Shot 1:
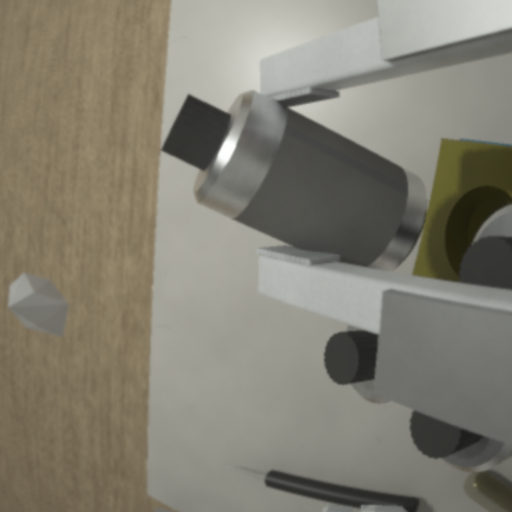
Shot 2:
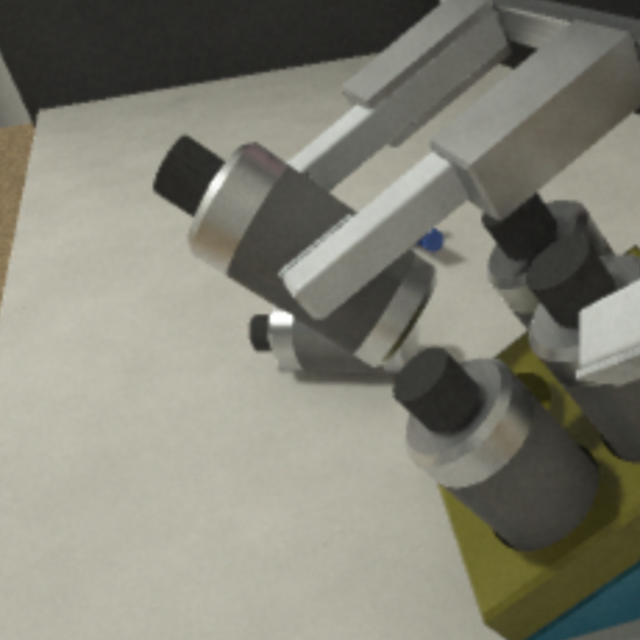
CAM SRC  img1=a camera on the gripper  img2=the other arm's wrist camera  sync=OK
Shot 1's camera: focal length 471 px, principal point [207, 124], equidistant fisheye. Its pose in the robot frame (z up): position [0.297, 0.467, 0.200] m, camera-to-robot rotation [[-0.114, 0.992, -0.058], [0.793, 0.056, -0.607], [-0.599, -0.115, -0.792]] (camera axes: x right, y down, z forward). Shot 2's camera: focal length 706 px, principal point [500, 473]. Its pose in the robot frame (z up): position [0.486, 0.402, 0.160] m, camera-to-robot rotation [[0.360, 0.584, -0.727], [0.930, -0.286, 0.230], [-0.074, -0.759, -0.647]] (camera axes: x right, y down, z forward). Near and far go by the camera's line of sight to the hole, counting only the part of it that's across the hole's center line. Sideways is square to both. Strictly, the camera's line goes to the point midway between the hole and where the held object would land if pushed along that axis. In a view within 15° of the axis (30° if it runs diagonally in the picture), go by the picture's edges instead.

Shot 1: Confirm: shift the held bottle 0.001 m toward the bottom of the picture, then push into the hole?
No. Swing the held bottle's rear end 18° toward the bottom of the picture and 13° nearer to the camera, pivoting on its leading end. Then make that move, and slide it straight in.
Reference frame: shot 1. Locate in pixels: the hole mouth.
[482, 235]
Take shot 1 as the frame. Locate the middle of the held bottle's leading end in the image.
[394, 227]
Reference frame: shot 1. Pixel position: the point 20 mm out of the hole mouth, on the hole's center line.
[448, 234]
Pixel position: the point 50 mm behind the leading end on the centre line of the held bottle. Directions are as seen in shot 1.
[237, 152]
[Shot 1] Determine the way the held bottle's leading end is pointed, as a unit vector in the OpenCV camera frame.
[0.90, 0.44, 0.08]
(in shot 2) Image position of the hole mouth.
[503, 416]
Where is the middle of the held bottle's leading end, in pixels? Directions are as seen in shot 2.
[409, 320]
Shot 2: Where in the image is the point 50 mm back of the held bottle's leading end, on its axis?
[238, 208]
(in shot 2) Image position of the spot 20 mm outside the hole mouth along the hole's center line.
[465, 377]
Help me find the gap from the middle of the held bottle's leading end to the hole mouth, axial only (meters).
0.045 m
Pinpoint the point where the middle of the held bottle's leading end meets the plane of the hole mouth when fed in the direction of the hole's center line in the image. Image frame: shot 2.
[500, 415]
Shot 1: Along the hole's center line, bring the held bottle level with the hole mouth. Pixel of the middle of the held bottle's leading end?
[481, 232]
